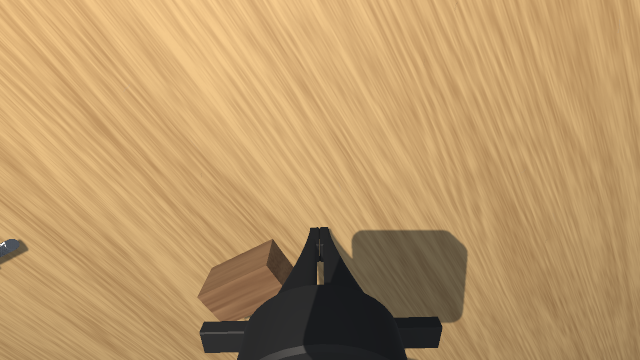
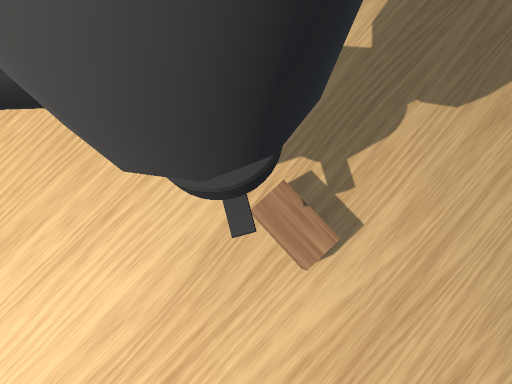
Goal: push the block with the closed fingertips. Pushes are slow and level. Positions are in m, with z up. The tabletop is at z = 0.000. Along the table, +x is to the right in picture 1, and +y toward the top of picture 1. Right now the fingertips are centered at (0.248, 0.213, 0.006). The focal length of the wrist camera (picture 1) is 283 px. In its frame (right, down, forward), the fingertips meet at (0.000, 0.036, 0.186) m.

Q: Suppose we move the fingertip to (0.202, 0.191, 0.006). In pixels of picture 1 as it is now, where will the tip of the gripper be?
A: (253, 263)

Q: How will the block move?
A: It slides, and turns counterclockwise by about 15° (seen from above).
